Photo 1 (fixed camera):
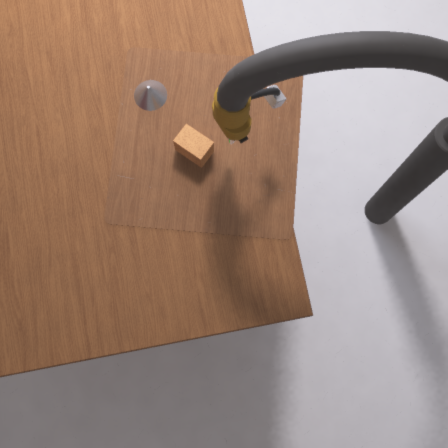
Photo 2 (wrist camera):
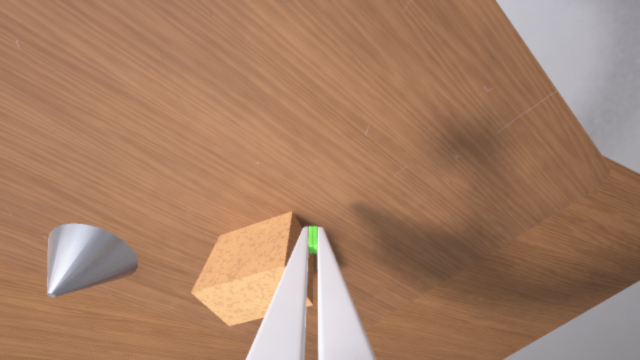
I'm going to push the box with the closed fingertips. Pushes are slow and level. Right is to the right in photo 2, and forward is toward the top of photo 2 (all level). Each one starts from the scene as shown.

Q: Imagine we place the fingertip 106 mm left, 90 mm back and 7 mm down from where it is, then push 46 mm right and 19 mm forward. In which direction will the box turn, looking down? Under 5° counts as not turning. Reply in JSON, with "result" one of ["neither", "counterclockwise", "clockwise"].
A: {"result": "neither"}

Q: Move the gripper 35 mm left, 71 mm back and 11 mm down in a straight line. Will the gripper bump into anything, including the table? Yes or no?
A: Yes

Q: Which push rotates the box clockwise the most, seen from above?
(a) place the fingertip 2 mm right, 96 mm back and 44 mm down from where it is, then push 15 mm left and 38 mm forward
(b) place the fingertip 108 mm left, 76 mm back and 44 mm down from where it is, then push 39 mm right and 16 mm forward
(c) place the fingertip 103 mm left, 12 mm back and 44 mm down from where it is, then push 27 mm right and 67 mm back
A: (b)
